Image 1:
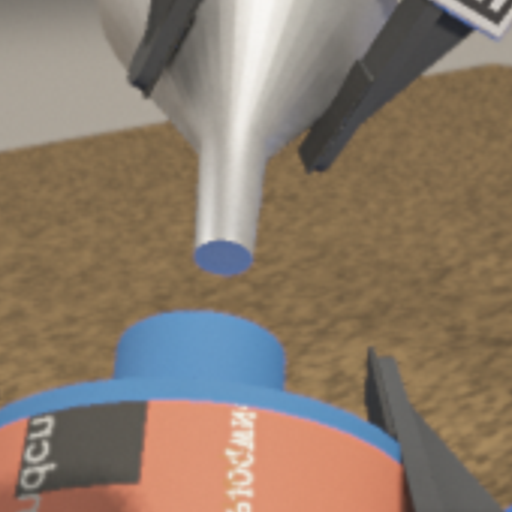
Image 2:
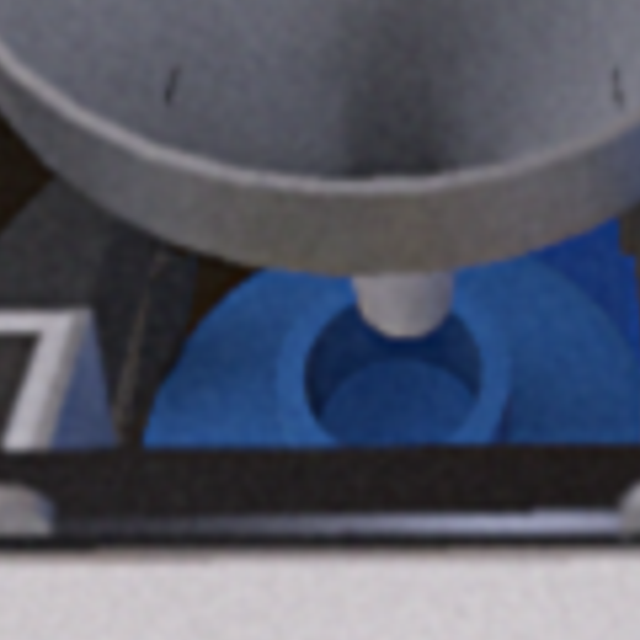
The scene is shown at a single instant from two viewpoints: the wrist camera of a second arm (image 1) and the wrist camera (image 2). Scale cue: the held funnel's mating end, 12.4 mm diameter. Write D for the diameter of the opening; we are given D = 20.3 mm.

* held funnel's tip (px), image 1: x=223, y=257
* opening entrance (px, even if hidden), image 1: x=201, y=358
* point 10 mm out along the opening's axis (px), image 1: x=205, y=305
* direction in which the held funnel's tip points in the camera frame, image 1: [-0.07, 0.84, -0.53]
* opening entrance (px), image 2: x=393, y=373
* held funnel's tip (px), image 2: x=405, y=291
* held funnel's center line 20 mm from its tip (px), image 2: x=399, y=191
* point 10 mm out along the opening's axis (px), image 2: x=388, y=331
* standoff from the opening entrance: 20.3 mm
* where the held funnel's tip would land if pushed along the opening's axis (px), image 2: x=414, y=379
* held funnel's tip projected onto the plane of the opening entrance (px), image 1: x=216, y=360
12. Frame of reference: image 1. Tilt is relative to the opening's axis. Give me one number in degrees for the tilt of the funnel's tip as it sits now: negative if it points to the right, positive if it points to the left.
+2°
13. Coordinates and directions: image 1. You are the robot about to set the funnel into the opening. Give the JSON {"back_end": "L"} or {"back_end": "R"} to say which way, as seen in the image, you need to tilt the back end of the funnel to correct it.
{"back_end": "L"}
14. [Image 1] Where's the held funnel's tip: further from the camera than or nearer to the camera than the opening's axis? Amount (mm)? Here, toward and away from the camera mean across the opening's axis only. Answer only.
0.5 mm further
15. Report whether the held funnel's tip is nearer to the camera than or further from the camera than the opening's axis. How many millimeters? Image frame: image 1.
0.5 mm further
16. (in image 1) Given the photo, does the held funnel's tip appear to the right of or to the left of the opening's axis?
right
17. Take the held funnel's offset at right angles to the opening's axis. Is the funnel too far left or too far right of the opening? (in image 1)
right
